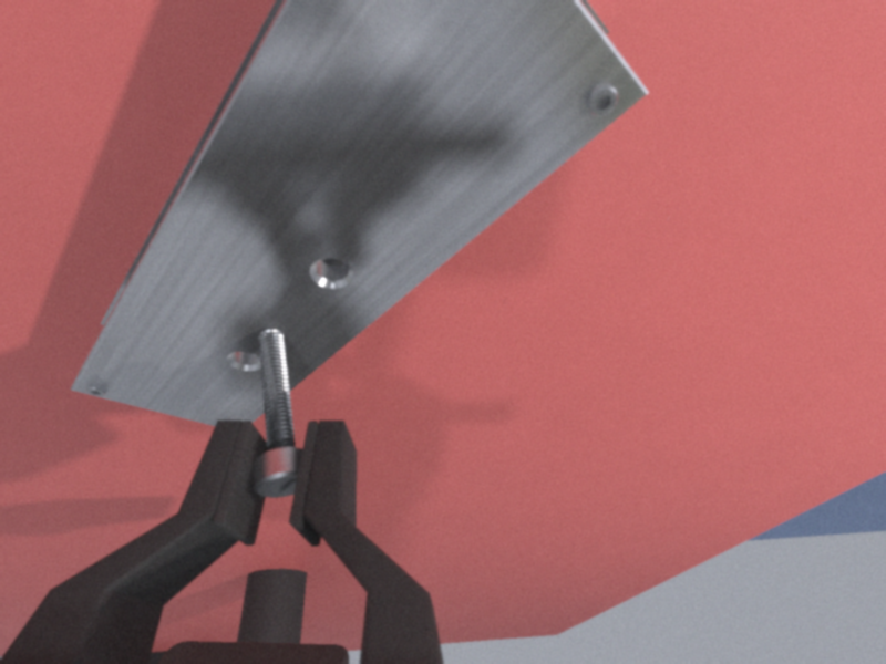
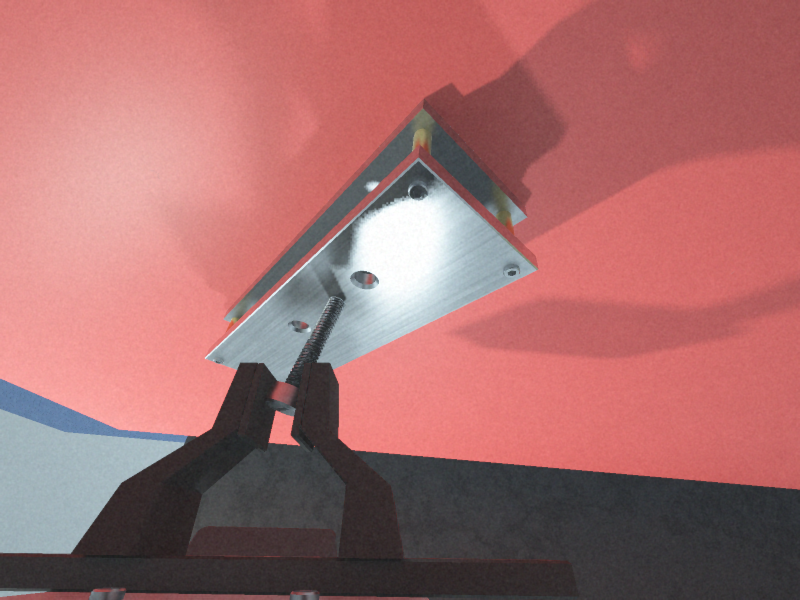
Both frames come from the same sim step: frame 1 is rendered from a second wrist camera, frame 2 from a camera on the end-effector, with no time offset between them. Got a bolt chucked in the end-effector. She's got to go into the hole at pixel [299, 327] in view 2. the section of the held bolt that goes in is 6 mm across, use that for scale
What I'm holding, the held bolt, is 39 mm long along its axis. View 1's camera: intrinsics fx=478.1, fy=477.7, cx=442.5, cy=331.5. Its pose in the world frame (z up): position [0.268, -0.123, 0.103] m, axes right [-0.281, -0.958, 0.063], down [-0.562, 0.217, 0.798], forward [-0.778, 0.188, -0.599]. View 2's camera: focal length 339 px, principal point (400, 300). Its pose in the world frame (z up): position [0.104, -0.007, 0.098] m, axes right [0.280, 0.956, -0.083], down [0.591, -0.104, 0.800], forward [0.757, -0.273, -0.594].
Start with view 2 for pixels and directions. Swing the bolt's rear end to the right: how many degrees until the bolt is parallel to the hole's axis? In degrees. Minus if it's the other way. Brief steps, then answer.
Tip at (337, 301)
30 mm back along its center line: (297, 379)
If it were straight, that would be at (318, 383)
The difference has a component of 21.1 px to the left
At about 3.46 px/mm, that's 21.1 / 3.46 = 6.1 mm
Its rear end leans asin(6.1 / 30) = 12° that way, so its tip points to the right
So: 12

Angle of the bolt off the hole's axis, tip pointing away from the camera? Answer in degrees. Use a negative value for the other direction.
-5

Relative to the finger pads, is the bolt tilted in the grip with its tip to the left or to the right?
Right

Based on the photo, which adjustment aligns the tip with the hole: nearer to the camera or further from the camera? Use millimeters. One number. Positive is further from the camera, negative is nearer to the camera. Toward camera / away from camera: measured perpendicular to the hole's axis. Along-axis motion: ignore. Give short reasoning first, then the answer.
View 2: tip at (337, 301), hole at (299, 327)
View 1: tip at (271, 336), hole at (331, 273)
Let g be the gap along the axis, d the offset away from view 2's camera, and s the offset to the right in view 2
s ≈ 10.9 mm
In view 2 it looks -11.8 mm out along the axis: 0.88 g + 0.48 d - 0.02 s = -11.8
In view 1 it looks 17.3 mm out along the axis: 0.73 g - 0.69 d - 0.06 s = 17.3
Solving: g = 0.7 mm, d = -25.3 mm
So: 25.3
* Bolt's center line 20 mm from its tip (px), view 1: (277, 405)
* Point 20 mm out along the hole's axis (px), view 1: (323, 349)
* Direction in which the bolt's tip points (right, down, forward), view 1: [-0.28, -0.76, 0.58]
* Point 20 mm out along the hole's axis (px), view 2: (285, 373)
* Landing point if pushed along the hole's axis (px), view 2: (338, 299)
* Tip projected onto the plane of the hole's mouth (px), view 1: (271, 334)

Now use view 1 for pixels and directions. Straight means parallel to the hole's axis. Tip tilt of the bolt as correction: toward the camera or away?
As correction, the tip should be tilted 5° toward the camera.

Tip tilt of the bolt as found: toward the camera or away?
As found, the tip is tilted 5° away from the camera.
